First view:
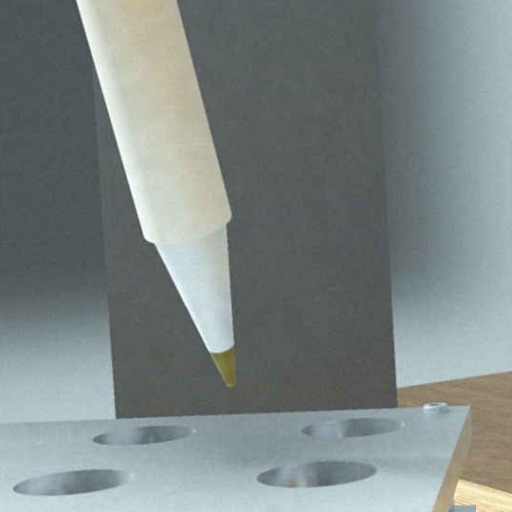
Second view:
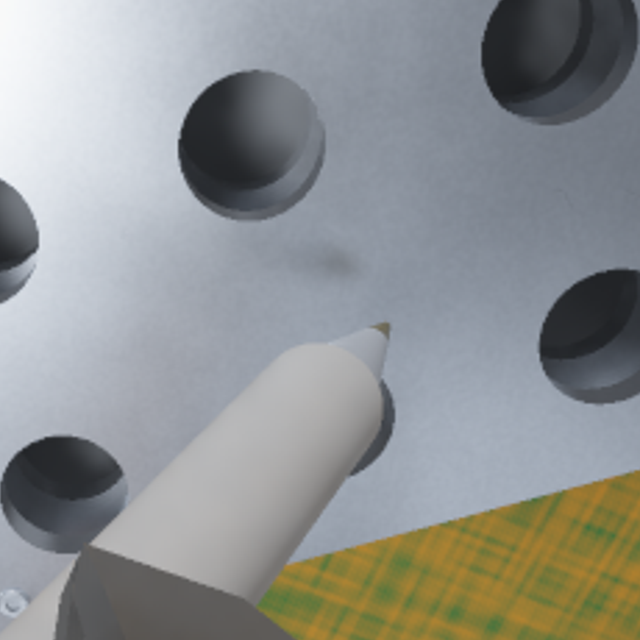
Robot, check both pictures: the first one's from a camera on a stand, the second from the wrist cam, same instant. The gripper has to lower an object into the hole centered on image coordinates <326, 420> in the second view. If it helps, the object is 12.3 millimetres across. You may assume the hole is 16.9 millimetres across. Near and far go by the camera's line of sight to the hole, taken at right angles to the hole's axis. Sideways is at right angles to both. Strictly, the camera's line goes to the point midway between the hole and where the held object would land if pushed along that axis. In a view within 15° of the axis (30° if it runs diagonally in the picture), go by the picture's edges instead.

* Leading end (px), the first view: (231, 385)
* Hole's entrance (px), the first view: (317, 474)
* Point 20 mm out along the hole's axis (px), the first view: (308, 330)
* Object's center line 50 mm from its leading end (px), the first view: (142, 59)
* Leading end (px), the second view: (385, 327)
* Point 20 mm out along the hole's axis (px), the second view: (345, 483)
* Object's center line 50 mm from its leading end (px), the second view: (236, 503)
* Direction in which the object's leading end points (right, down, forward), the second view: [0.42, -0.43, 0.80]
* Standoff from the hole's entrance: 11.6 mm
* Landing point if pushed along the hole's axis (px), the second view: (371, 298)
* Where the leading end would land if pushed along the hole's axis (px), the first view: (236, 463)

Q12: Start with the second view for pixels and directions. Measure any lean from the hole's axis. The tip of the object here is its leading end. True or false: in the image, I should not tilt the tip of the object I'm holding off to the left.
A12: False

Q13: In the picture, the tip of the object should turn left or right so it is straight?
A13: left

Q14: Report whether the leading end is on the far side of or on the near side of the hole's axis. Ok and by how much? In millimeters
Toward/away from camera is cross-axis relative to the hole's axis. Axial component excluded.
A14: Near side, 12.5 mm

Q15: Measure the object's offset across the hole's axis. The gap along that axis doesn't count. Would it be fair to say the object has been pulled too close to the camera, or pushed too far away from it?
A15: pulled

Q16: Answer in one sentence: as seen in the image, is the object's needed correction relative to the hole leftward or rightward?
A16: Its needed correction is leftward.

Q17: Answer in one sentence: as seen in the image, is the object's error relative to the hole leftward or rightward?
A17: Its error is rightward.

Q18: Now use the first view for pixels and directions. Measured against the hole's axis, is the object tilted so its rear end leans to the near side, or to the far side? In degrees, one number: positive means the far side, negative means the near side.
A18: -20
